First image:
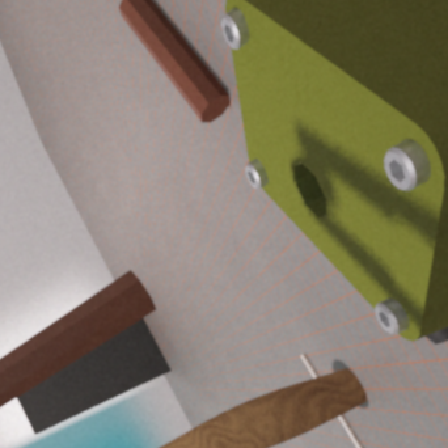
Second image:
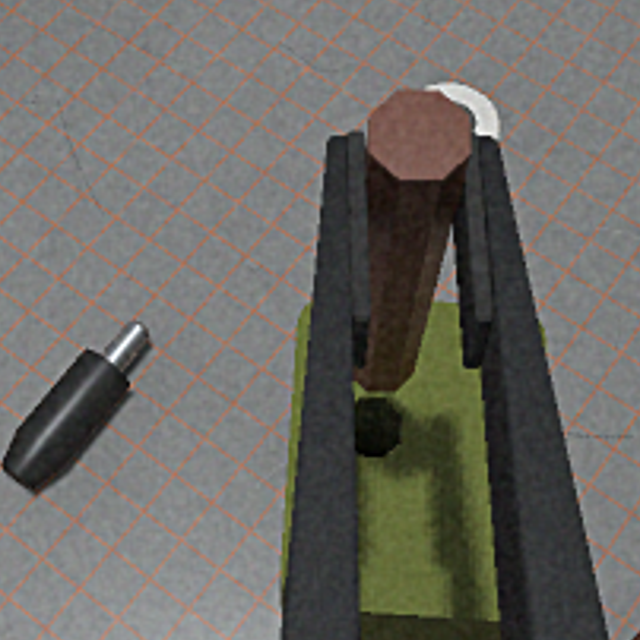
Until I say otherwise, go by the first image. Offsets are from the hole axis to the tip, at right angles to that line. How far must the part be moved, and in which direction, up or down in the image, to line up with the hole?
1 mm up

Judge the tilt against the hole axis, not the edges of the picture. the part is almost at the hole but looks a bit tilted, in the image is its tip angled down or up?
its tip is angled up.

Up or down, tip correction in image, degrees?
Down 5°

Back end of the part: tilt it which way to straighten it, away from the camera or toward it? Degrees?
Away from the camera, 4°

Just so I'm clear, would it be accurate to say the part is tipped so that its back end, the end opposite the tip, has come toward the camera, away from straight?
Yes
